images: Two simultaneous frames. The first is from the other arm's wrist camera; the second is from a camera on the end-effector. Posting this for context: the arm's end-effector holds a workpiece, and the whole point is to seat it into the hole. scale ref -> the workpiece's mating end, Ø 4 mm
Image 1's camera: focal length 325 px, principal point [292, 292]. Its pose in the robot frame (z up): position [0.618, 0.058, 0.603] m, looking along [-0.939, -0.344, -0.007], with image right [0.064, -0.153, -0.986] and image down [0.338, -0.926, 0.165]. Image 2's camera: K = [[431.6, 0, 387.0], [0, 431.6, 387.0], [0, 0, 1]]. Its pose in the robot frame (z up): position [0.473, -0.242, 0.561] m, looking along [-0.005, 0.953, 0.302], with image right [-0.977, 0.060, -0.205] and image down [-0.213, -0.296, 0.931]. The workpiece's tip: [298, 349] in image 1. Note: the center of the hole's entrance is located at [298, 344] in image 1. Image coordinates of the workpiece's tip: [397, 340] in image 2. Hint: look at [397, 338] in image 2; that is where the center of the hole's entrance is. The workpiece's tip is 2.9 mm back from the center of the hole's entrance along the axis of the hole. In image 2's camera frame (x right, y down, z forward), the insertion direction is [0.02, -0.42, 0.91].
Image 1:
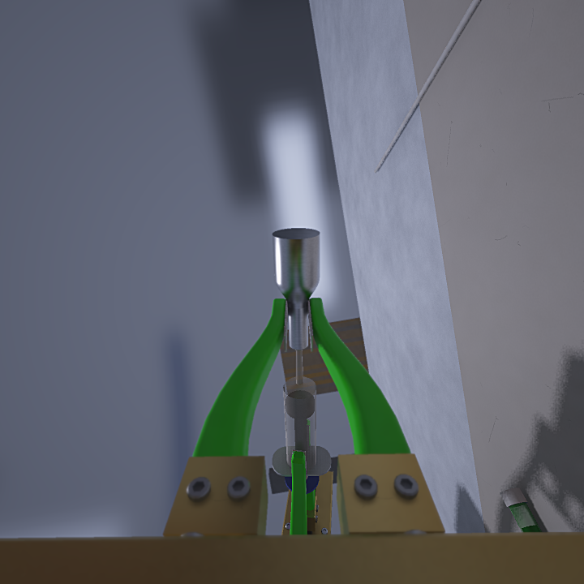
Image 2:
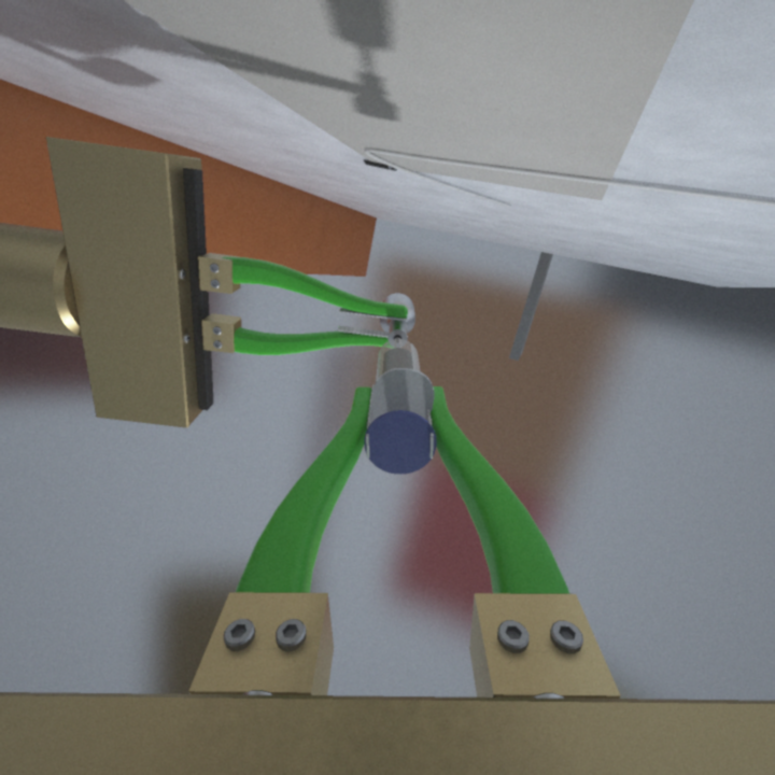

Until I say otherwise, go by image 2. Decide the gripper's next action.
It's lined up and straight, so push it straight in.
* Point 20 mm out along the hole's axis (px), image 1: [299, 376]
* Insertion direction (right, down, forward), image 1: [-0.03, -0.91, -0.40]
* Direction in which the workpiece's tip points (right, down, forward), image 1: [-0.03, -0.91, -0.41]
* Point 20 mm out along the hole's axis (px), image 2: [397, 352]
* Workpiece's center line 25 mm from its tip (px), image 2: [398, 358]
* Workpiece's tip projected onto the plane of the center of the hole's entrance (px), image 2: [397, 338]
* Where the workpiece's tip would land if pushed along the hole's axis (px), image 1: [298, 344]
